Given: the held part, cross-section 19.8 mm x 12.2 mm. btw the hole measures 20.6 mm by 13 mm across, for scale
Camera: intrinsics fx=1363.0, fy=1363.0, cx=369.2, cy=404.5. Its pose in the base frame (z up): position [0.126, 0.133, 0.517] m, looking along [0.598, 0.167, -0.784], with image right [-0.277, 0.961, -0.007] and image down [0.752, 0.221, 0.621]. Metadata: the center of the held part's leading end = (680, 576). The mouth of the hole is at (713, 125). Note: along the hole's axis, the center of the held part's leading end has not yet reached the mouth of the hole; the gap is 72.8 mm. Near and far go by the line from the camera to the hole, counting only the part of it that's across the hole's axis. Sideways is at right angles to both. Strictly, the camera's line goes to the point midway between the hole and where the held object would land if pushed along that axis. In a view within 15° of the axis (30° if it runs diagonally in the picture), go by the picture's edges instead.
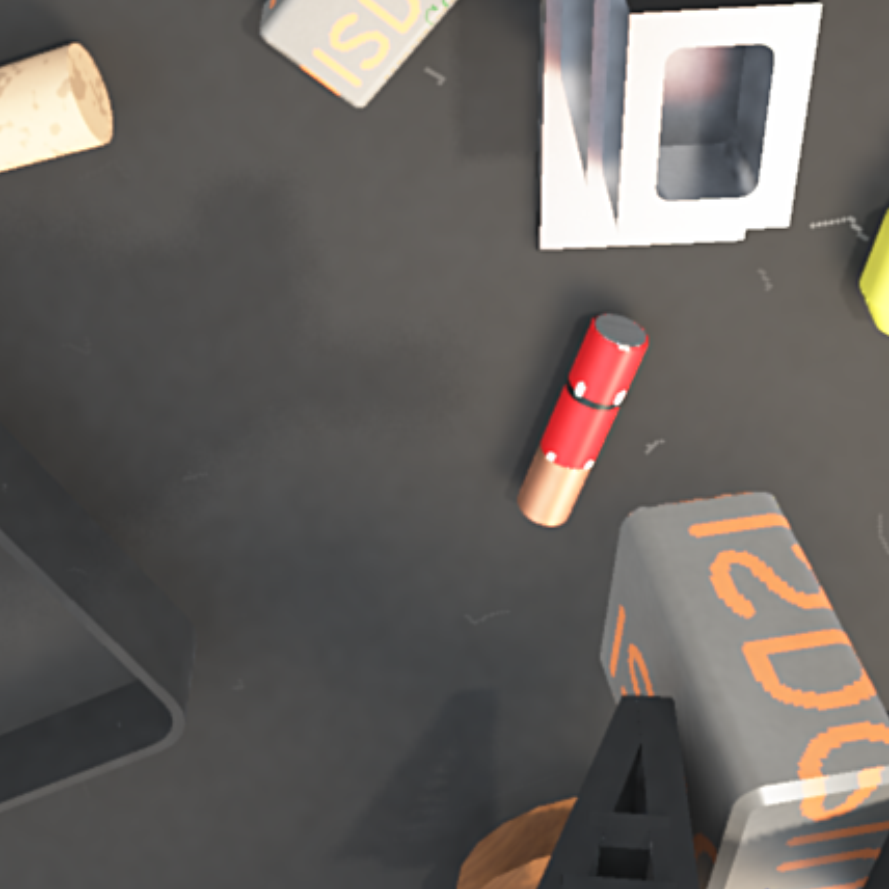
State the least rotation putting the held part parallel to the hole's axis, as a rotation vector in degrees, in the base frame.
[11, -2, 0]
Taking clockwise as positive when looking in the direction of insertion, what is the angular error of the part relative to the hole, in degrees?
2°
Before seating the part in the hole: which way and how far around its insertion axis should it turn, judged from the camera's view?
counterclockwise 2°
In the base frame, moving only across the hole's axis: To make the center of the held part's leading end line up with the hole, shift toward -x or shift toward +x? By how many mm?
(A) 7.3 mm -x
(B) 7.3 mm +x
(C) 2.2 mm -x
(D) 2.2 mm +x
A
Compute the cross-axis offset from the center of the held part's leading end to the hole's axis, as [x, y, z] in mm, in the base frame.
[-7.3, 14.6, 0.0]
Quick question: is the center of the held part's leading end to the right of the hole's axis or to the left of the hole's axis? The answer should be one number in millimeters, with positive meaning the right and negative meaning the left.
-16.0
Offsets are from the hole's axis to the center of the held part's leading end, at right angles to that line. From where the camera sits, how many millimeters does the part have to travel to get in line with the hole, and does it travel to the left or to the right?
16.0 mm, to the right
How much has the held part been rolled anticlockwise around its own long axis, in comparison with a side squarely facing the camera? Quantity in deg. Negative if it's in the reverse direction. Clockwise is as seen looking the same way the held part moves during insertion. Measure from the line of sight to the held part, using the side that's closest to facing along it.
-22
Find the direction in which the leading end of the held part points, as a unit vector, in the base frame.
[-0.04, -0.19, -0.98]
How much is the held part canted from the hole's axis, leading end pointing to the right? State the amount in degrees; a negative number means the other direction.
-7
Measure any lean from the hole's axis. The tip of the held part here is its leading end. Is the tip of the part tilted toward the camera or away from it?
toward
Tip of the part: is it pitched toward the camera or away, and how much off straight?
Toward, 9°
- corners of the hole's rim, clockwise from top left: (665, 47), (778, 41), (757, 198), (653, 203)
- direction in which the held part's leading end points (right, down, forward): [-0.17, -0.68, 0.72]
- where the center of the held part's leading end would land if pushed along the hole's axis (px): (577, 147)
